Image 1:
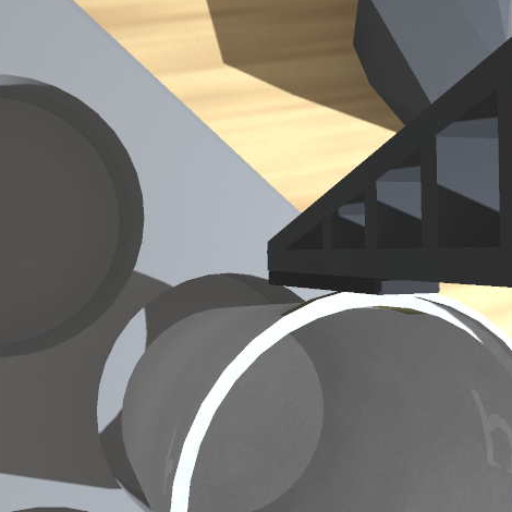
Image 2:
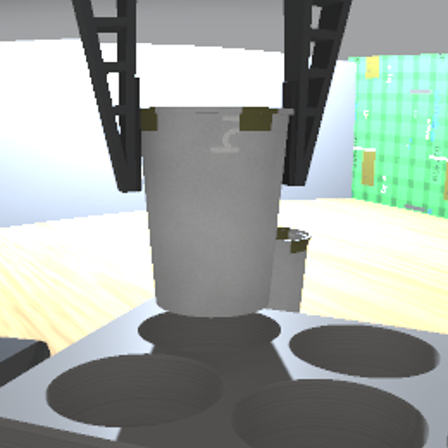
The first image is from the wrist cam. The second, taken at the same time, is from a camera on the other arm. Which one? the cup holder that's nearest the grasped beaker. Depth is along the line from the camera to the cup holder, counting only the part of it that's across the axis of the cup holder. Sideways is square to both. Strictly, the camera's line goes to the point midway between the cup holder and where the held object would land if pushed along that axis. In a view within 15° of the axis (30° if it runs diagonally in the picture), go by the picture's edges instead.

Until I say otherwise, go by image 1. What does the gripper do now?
It's lined up and straight, so push it straight in.
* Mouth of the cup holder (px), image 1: [228, 403]
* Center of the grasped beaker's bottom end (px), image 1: [227, 413]
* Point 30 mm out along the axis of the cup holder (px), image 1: [278, 429]
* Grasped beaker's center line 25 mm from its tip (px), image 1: [269, 438]
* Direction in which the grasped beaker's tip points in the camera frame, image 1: [-0.34, 0.01, 0.94]
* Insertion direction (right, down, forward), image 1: [-0.35, 0.02, 0.94]
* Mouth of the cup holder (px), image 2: [209, 327]
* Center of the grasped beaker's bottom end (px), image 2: [212, 300]
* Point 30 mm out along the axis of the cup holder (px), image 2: [209, 248]
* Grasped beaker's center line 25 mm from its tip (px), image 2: [212, 232]
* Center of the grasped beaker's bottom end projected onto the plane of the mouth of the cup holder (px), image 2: [212, 330]
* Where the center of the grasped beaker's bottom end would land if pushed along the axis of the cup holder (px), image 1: [211, 404]
